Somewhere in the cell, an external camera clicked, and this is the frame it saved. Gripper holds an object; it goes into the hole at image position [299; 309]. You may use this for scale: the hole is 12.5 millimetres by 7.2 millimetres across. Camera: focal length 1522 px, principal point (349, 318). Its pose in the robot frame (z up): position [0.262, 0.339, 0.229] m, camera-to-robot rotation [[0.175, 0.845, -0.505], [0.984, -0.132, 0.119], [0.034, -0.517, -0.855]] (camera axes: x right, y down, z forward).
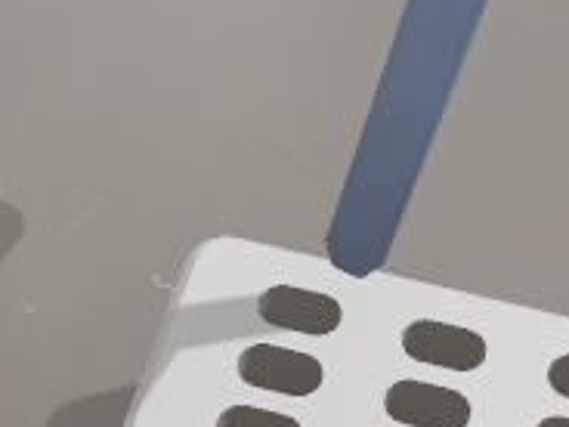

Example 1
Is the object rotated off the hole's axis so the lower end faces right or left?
Left

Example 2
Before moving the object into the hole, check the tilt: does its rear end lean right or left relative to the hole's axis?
Right

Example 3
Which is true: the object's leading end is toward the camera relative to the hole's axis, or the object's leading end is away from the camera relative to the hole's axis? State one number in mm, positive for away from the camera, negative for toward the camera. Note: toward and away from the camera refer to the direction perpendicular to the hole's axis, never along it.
2.7

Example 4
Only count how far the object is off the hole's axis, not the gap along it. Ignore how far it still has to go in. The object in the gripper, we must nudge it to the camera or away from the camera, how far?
To the camera, 2.7 mm.

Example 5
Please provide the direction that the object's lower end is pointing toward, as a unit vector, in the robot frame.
[0.10, -0.23, -0.97]

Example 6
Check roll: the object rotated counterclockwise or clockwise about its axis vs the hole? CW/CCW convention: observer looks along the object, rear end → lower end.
Clockwise

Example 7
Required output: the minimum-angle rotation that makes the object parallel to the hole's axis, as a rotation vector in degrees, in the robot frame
[13, 6, 0]

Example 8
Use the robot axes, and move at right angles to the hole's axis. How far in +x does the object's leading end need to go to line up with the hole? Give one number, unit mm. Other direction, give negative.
1.3

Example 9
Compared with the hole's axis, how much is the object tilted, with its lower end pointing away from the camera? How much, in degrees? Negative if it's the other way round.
-8
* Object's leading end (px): (348, 267)
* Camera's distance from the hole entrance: 22.3 cm
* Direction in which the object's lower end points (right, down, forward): [-0.24, 0.62, 0.75]
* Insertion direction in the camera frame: [-0.03, 0.52, 0.86]
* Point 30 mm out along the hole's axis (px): (301, 188)
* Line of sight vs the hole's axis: 31°
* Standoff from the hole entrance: 7.8 mm
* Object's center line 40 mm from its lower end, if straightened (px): (359, 85)
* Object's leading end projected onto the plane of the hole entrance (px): (347, 296)
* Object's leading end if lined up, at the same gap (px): (300, 281)
